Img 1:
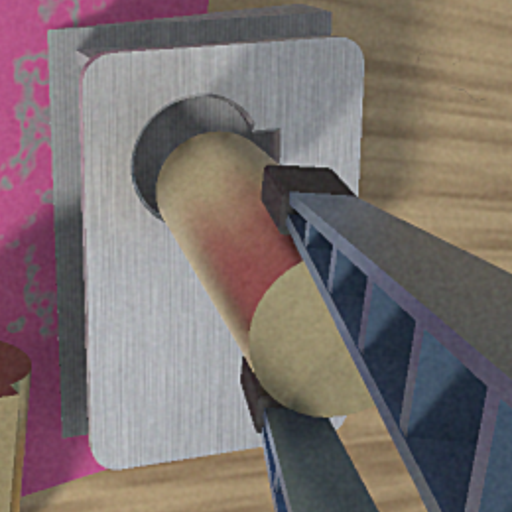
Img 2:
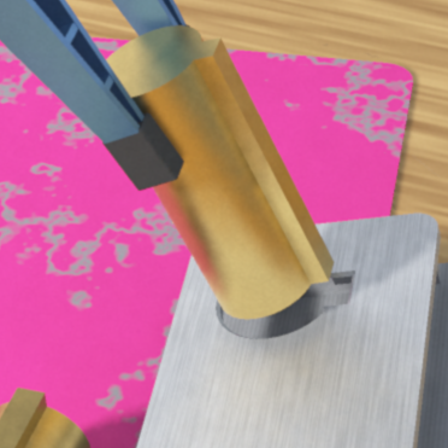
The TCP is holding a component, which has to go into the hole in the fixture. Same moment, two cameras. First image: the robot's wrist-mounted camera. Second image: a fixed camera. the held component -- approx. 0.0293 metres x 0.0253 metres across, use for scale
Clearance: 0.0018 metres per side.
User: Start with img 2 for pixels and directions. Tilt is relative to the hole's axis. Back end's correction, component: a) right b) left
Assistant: a
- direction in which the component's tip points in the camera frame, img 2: [0.35, 0.72, 0.60]
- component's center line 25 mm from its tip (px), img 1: [250, 231]
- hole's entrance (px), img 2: [276, 294]
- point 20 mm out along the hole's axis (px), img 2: [253, 232]
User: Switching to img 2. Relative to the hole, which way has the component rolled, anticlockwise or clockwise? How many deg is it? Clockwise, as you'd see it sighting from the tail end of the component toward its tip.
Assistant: clockwise, 5°
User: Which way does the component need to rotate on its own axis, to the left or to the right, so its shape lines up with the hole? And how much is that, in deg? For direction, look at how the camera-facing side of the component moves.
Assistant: right, 5°
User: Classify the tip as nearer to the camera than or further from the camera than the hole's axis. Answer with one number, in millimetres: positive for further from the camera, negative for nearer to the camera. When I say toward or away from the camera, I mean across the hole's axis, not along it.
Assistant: -3.9
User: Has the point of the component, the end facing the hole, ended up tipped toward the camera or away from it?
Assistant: Toward the camera
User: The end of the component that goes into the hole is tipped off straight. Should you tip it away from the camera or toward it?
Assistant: away
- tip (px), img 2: [267, 281]
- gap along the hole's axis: 7.9 mm
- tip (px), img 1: [215, 189]
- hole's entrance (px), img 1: [197, 161]
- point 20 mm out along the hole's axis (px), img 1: [235, 189]
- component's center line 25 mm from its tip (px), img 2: [225, 203]
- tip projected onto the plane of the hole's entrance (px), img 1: [201, 178]
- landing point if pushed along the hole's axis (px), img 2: [276, 305]
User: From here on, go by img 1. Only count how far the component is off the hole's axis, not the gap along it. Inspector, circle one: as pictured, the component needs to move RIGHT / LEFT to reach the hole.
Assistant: Left
